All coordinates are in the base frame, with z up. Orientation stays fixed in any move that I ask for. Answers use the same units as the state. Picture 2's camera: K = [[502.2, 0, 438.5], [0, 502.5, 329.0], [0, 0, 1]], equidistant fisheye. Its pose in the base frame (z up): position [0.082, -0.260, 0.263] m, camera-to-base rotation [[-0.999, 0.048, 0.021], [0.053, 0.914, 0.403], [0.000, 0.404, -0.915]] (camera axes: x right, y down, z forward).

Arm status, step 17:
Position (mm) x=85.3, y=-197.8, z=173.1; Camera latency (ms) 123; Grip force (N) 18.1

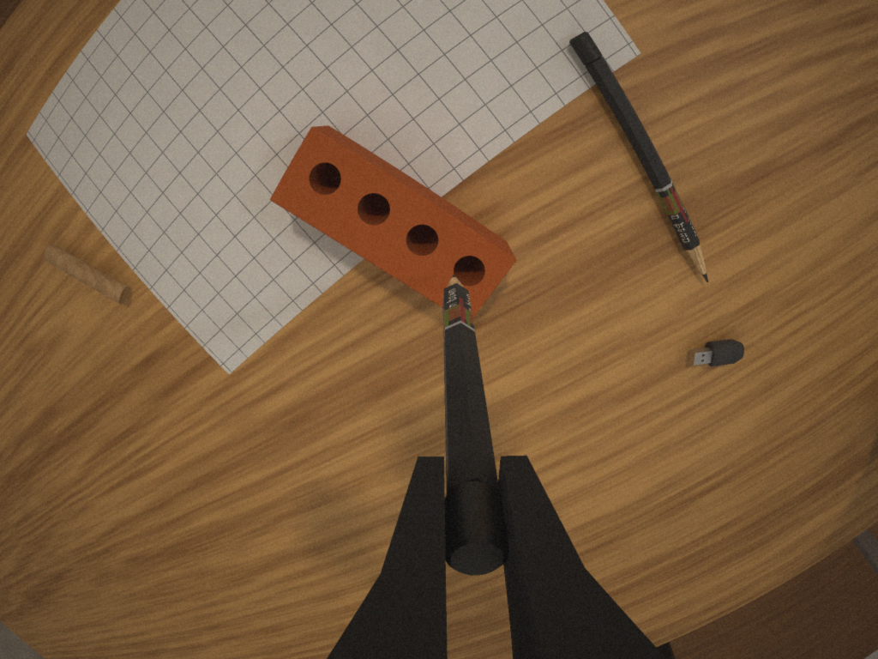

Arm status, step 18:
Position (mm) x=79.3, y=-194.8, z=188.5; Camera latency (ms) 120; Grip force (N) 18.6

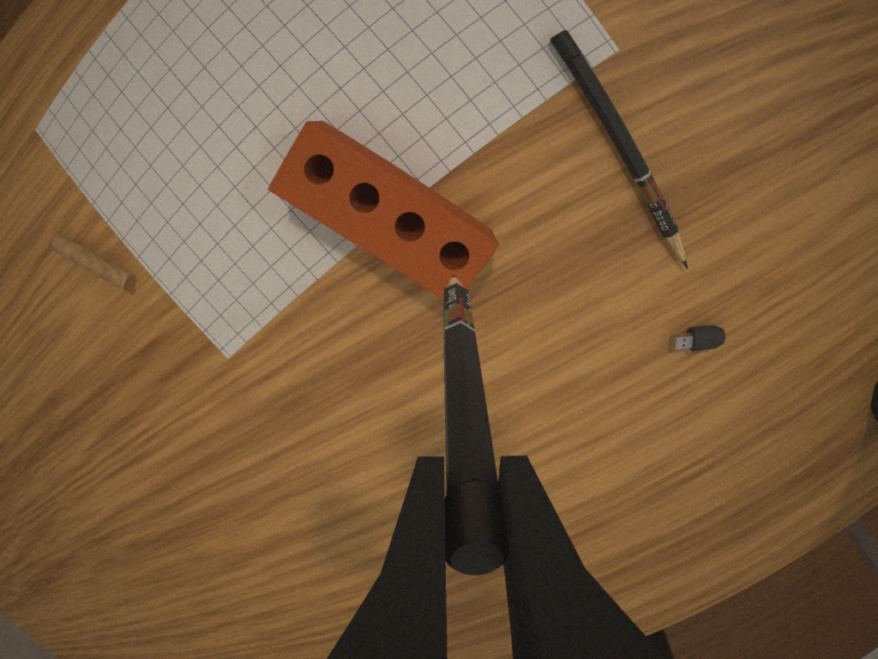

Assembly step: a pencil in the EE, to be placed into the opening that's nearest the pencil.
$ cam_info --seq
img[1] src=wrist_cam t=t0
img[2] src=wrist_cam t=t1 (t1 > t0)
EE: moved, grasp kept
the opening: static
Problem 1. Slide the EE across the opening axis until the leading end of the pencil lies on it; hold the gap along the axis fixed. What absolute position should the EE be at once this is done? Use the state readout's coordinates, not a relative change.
x=78.2, y=-197.0, z=188.5

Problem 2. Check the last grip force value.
18.6 N
